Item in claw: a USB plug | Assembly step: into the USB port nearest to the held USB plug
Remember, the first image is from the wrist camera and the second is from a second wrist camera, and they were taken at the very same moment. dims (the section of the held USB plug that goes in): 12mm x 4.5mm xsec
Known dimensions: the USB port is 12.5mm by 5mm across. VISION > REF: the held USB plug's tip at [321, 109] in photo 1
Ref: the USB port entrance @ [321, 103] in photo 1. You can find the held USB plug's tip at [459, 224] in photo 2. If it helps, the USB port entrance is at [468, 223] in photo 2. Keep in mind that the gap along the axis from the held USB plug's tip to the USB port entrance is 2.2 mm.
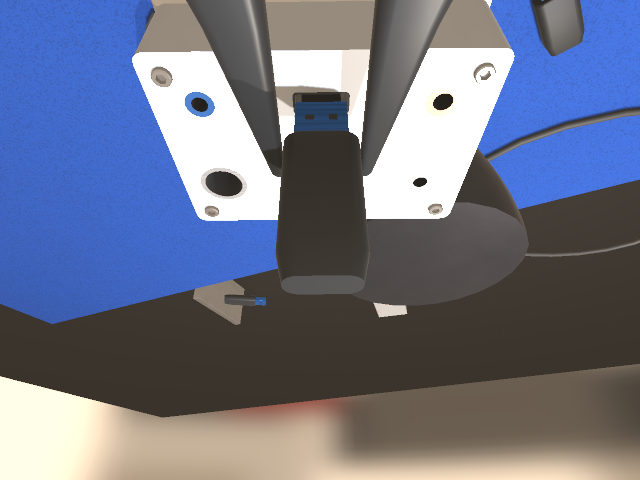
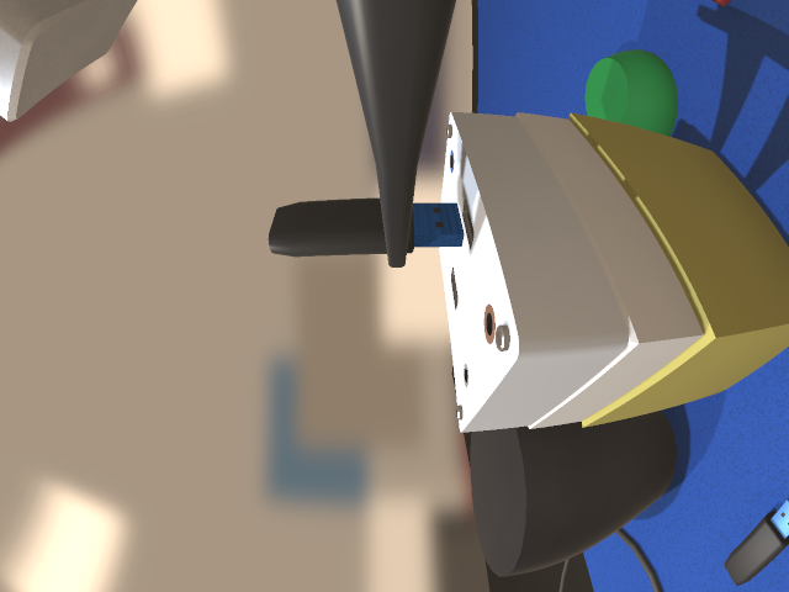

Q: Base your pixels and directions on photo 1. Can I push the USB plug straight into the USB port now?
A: Yes. It's lined up and straight, so guide it straight in.
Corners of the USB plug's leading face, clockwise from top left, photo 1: [295, 101], [346, 100], [346, 117], [296, 117]
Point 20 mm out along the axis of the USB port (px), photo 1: [321, 162]
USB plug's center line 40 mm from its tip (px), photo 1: [322, 250]
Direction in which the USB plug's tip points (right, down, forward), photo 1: [0.00, -0.82, 0.57]
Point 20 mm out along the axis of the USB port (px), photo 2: [388, 224]
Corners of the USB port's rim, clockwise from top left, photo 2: [465, 200], [473, 234], [470, 248], [462, 214]
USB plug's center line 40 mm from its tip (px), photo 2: [301, 228]
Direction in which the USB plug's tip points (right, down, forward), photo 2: [1.00, -0.02, 0.00]
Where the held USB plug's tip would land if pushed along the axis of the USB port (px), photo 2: [467, 224]
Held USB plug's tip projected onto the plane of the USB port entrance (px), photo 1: [321, 103]
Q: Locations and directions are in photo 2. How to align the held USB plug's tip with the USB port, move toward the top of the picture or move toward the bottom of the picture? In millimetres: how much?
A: Up, 0.1 mm
